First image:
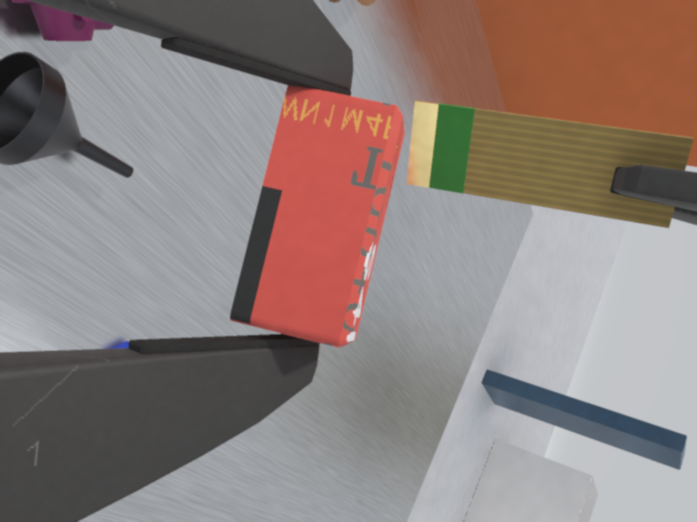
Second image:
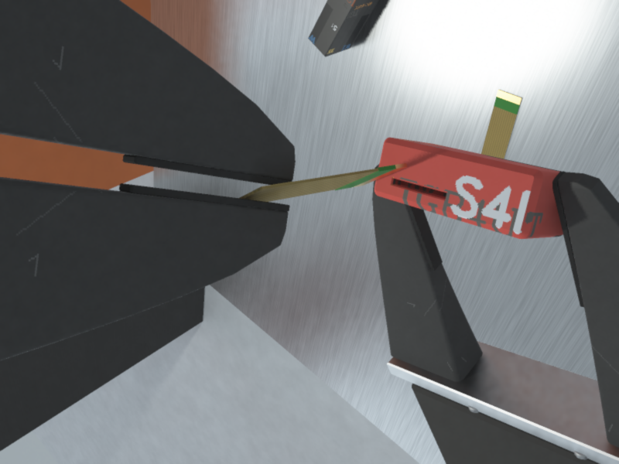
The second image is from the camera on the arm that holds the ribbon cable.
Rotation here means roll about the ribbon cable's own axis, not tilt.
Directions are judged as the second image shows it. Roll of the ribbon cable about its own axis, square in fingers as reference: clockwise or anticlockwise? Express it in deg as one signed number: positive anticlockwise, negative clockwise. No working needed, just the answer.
22
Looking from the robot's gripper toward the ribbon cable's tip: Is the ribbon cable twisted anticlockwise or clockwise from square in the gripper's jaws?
anticlockwise
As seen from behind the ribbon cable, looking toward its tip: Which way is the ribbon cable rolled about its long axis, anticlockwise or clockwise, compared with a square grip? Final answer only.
anticlockwise
